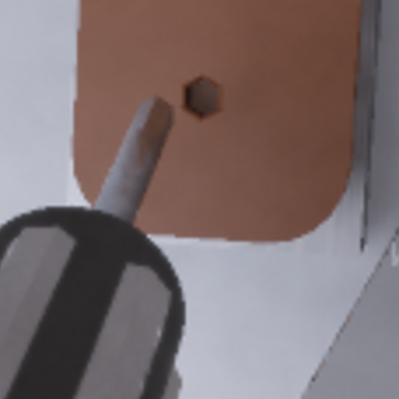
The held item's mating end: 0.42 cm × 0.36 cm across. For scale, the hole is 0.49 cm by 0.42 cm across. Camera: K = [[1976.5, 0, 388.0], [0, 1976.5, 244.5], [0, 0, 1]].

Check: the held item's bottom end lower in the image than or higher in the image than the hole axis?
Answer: lower

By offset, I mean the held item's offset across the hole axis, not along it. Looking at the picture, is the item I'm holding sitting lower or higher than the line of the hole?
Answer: lower

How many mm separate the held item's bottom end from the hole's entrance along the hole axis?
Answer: Can't tell exactly from nearly end-on: about 12 to 38 mm. A side view would settle it.

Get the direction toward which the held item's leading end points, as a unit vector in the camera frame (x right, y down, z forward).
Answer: [0.04, -0.41, 0.91]

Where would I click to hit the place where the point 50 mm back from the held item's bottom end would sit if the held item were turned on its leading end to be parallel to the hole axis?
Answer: [72, 133]

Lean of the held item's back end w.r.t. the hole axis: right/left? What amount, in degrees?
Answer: left, 1°

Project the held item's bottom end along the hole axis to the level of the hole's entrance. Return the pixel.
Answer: [184, 106]

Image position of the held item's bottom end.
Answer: [157, 112]

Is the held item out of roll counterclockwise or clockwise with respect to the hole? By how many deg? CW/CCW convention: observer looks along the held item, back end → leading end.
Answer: 0°

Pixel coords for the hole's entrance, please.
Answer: [202, 97]

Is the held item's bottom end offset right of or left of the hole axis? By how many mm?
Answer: left, 2 mm

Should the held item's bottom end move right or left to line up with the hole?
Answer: right

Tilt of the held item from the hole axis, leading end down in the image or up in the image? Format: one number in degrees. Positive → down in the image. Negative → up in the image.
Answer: -18

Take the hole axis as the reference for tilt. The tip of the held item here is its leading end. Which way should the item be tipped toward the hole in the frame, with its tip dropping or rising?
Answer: dropping

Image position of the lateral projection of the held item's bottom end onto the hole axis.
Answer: [176, 103]

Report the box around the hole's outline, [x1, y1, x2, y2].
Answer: [184, 78, 219, 116]

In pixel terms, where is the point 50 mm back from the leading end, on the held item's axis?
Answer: [73, 309]
